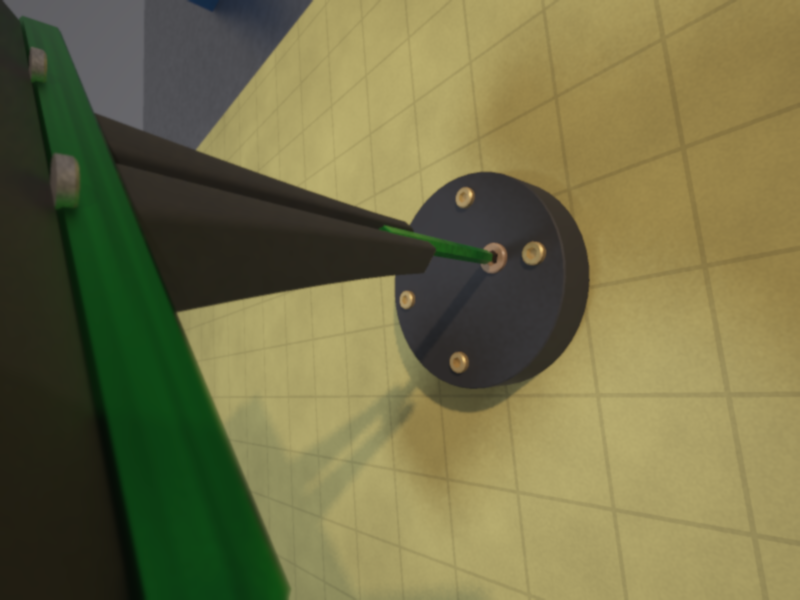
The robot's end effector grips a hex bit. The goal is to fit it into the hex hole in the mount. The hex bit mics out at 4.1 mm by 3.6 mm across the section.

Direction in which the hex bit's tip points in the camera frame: [0.56, 0.00, 0.83]
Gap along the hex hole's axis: 2.9 mm
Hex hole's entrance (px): (491, 258)
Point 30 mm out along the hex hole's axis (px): (414, 245)

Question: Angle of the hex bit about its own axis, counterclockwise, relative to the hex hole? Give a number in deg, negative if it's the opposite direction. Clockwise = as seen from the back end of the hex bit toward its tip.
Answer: 2

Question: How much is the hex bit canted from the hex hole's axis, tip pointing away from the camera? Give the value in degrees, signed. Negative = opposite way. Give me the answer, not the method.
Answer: 15

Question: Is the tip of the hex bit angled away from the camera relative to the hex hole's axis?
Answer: Yes
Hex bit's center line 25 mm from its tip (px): (444, 249)
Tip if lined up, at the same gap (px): (485, 256)
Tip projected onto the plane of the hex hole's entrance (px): (492, 258)
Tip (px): (486, 257)
